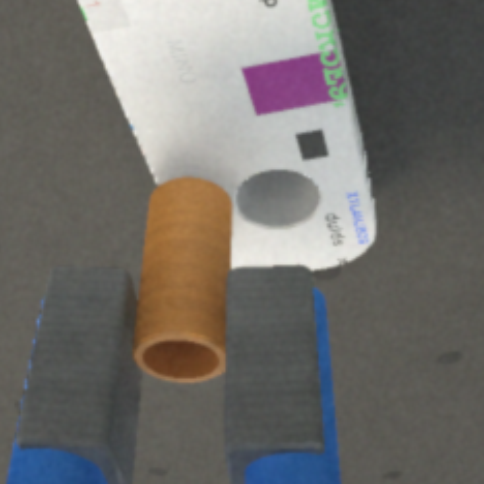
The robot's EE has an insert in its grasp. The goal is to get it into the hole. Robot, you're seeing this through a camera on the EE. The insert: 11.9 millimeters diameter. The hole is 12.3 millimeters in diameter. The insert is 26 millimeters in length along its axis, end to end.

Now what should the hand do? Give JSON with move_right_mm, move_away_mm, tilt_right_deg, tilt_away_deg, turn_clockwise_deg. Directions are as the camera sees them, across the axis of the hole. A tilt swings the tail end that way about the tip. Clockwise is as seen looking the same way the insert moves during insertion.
{"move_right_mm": 12.5, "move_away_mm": 0.2, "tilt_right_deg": 0, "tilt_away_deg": 0, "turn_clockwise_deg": 0}
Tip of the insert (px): (191, 205)
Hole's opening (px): (278, 200)
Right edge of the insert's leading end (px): (232, 206)
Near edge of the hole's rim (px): (279, 171)
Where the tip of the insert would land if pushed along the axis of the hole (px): (191, 198)
